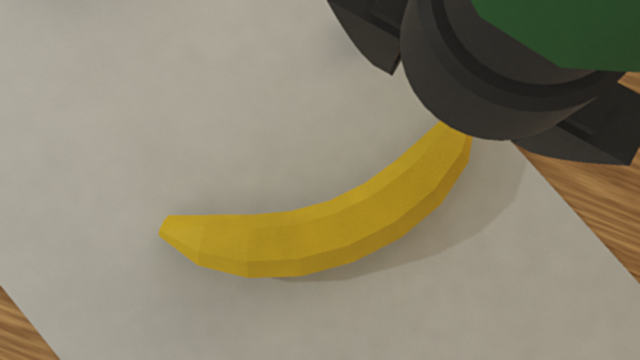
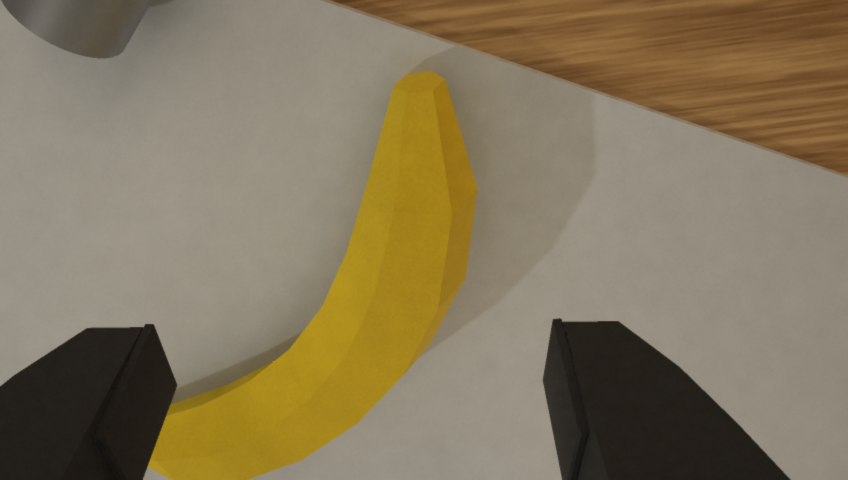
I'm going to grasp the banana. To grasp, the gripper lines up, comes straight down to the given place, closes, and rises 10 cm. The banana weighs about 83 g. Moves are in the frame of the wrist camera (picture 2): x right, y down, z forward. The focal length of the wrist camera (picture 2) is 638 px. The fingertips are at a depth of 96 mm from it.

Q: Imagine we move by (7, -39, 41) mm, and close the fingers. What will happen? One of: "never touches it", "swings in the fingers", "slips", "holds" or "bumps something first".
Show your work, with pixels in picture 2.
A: Open fingertips: (277, 138) and (543, 134)
Their height above the table: 13 mm
Way in: clear.
The fingers overlap it by 5 mm from their tips.
They meet a corner or a slope.
That's too steep for friction to hold.
Answer: slips

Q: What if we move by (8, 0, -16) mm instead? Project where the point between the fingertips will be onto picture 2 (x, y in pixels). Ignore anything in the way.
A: (406, 374)

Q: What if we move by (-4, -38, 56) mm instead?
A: (366, 151)

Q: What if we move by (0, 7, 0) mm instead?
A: (357, 399)

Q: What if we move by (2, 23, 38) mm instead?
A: (383, 429)

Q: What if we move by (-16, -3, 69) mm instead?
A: (322, 294)

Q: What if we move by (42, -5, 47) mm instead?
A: (564, 290)
